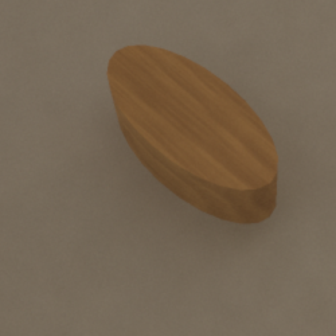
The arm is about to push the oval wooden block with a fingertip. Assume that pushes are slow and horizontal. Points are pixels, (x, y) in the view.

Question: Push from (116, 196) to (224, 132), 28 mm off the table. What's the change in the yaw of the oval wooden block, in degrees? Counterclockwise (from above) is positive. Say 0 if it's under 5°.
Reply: 22
